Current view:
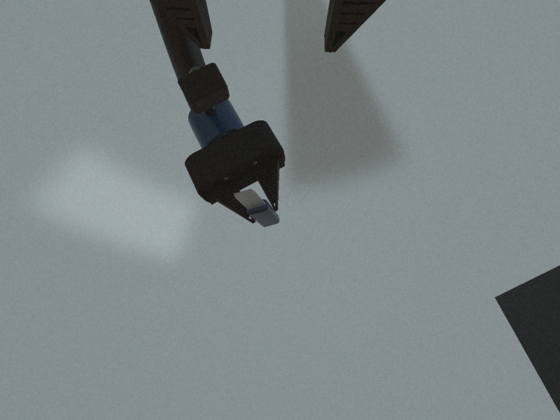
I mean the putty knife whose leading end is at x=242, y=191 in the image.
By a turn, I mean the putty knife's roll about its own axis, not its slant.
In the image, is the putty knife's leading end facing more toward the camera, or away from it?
Toward
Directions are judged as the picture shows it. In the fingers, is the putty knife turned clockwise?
Yes
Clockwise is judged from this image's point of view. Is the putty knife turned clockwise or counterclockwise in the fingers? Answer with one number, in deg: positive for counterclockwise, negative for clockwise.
-15.5
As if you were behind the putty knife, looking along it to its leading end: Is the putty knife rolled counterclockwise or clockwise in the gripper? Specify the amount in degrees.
Counterclockwise, 15.5°
